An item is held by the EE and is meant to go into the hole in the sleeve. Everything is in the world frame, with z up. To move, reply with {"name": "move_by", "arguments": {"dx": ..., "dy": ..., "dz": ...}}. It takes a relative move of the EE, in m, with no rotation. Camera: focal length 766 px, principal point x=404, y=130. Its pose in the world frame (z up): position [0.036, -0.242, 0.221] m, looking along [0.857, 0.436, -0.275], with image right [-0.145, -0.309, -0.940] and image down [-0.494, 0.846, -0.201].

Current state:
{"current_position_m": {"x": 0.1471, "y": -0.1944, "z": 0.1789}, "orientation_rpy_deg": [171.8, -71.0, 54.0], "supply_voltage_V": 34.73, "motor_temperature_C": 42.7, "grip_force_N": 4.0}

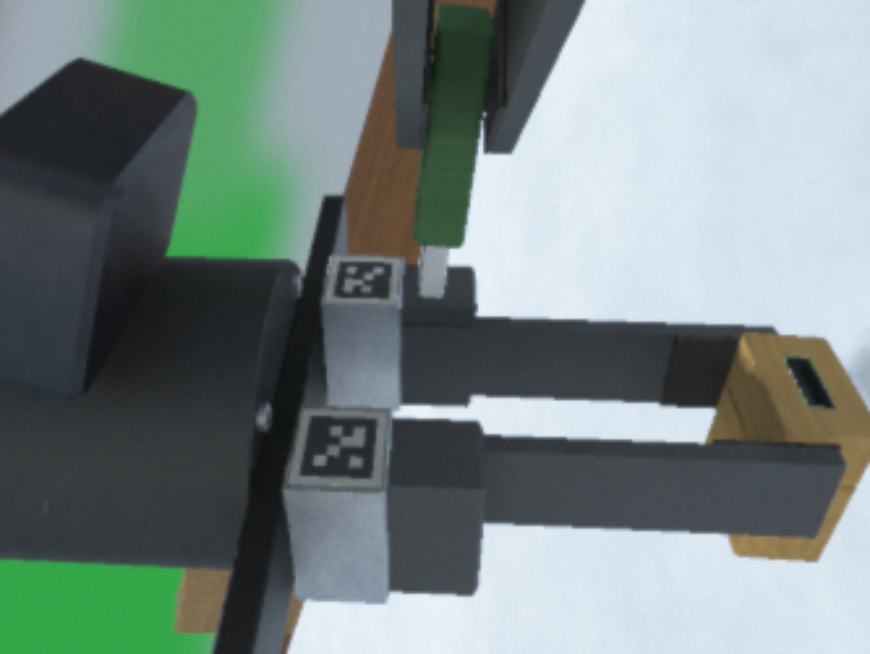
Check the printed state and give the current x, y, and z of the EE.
{"x": 0.1471, "y": -0.1944, "z": 0.1789}
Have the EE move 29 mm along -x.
{"name": "move_by", "arguments": {"dx": -0.0290, "dy": 0.0000, "dz": 0.0000}}
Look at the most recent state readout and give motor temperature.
42.7 C
